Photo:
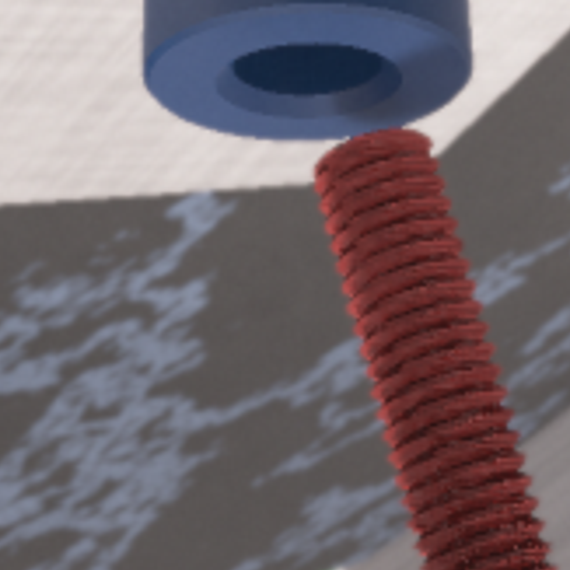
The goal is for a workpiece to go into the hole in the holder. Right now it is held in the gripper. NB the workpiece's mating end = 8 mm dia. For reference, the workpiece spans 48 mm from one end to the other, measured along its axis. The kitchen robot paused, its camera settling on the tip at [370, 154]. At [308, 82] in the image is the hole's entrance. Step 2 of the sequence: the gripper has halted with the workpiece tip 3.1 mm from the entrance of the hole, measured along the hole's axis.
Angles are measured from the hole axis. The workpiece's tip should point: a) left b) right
b
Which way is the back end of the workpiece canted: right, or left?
It's canted right.
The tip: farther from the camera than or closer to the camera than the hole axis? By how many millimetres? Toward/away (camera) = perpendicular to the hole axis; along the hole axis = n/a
Farther, 4.4 mm
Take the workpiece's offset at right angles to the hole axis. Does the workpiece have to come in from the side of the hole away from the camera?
Yes
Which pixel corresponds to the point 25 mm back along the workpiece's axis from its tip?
[480, 536]
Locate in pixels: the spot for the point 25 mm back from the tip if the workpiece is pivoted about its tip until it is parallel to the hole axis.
[383, 552]
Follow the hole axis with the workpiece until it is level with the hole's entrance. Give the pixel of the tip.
[368, 108]
